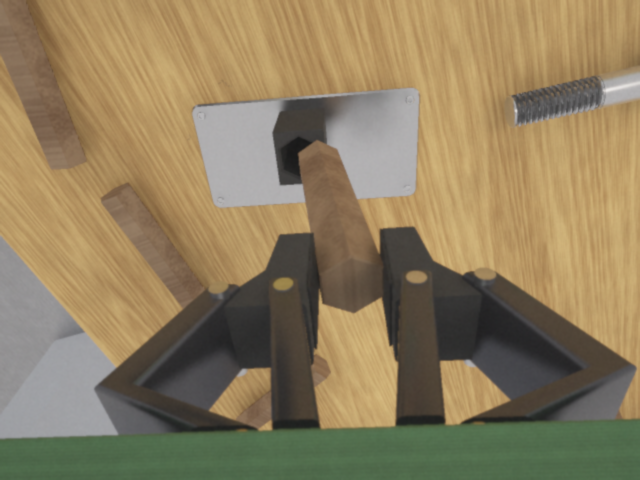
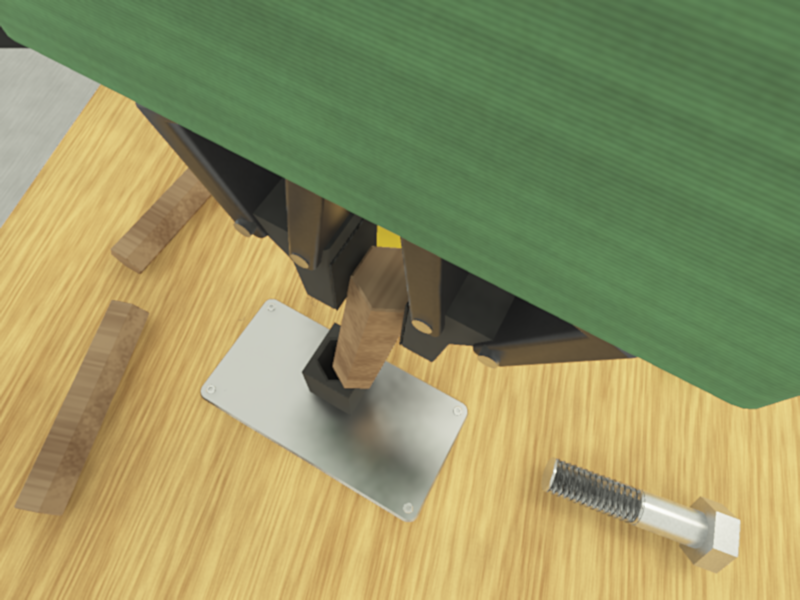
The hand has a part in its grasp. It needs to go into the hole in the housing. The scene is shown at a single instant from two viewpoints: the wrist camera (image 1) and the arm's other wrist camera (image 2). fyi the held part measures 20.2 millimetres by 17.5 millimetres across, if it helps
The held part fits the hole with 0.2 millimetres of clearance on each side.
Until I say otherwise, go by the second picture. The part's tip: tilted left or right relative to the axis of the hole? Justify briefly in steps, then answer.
Tip at (357, 367)
50 mm back along its center line: (371, 331)
If it were straight, that would be at (354, 322)
The difference has a component of 15.8 px right
At about 3.07 px/mm, that's 15.8 / 3.07 = 5.1 mm
Its tail end leans asin(5.1 / 50) = 6° that way, so its tip points left
Answer: left

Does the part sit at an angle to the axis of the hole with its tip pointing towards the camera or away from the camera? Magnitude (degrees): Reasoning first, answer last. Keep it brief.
Tip at (357, 367)
50 mm back along its center line: (371, 331)
If it were straight, that would be at (354, 322)
The difference has a component of 9.9 px towards the camera
At about 2.85 px/mm, that's 9.9 / 2.85 = 3.5 mm
Its tail end leans asin(3.5 / 50) = 4° that way, so its tip points away from the camera
Answer: 4 degrees away

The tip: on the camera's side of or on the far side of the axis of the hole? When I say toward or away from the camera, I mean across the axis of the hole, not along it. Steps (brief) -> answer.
The second picture: tip at (357, 367), hole at (341, 359)
The first picture: tip at (318, 161), hole at (300, 158)
Let g be the gap along the axis, d the offset away from the second picture's camera, and s the offset to the right in the second picture
s ≈ 6.2 mm
In the second picture it looks -4.6 mm out along the axis: 0.31 g + 0.95 d - 0.04 s = -4.6
In the first picture it looks -0.2 mm out along the axis: 0.38 g - 0.57 d - 0.73 s = -0.2
Solving: g = 3.0 mm, d = -5.6 mm
Answer: camera's side
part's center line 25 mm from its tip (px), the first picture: (324, 183)
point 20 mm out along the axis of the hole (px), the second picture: (338, 343)
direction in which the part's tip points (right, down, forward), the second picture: [-0.17, 0.36, 0.92]
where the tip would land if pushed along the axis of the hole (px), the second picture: (357, 369)
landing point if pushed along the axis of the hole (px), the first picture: (318, 158)
